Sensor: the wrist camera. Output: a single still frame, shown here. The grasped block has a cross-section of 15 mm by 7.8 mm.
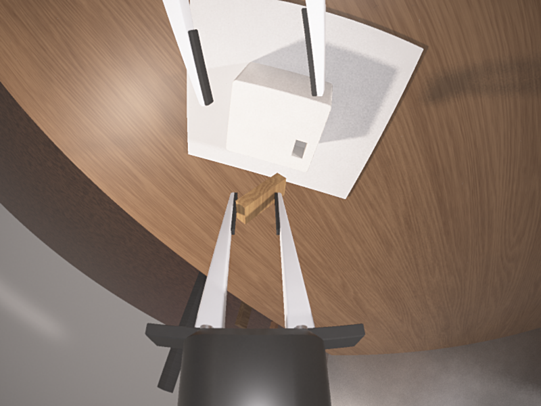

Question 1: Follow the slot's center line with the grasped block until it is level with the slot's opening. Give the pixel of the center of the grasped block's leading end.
(291, 147)
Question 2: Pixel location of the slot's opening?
(299, 149)
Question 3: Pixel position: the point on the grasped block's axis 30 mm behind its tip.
(249, 206)
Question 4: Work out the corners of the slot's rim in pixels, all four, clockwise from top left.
(295, 140), (307, 143), (302, 159), (291, 155)
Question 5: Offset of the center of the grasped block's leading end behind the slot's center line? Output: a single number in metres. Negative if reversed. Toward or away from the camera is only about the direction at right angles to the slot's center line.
0.000
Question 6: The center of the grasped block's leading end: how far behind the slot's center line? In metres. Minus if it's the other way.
0.000
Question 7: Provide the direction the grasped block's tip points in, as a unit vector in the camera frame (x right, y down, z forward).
[0.67, -0.51, 0.54]
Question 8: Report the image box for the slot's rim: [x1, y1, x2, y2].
[291, 140, 307, 159]
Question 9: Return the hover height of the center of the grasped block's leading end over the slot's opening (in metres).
0.041 m
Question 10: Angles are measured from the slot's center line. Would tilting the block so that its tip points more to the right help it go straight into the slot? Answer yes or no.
no
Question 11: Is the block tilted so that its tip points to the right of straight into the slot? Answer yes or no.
yes
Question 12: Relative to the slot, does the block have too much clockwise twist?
No.
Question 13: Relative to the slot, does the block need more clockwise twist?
Yes.
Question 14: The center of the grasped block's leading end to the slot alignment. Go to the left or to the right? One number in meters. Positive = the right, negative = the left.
0.007
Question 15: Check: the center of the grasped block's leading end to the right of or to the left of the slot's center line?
Left
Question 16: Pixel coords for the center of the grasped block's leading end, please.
(281, 183)
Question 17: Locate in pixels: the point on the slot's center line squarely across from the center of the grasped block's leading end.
(290, 186)
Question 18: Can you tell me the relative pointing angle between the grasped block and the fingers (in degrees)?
43.7°
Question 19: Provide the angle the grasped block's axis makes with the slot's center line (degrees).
30.1°
